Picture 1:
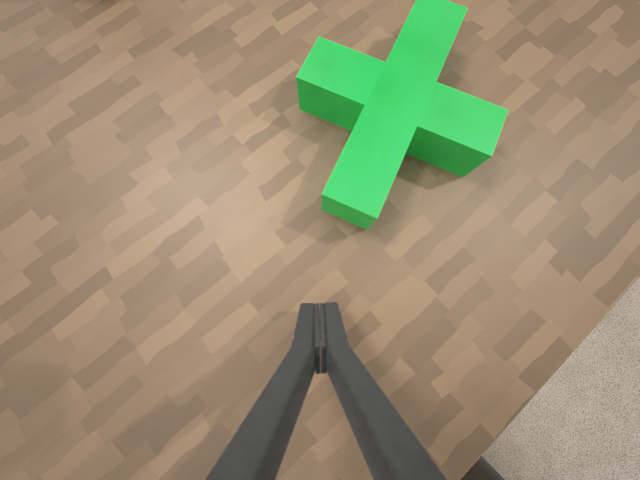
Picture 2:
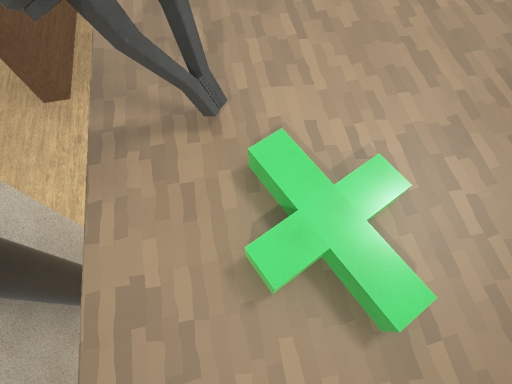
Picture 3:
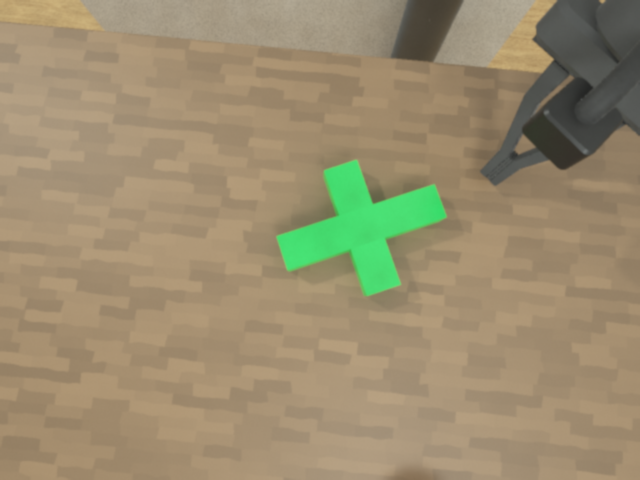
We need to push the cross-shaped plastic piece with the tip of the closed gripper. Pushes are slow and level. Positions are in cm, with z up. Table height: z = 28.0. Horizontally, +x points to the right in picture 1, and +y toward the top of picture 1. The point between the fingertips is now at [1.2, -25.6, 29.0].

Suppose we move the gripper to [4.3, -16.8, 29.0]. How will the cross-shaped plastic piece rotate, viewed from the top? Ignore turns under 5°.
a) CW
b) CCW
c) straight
c

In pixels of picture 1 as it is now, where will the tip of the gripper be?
[376, 149]

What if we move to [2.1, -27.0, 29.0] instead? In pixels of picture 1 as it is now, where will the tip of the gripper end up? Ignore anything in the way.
[339, 344]

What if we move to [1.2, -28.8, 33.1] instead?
[319, 444]

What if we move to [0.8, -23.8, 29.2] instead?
[311, 277]

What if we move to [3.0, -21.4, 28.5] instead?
[353, 232]

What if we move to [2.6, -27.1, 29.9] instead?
[352, 353]
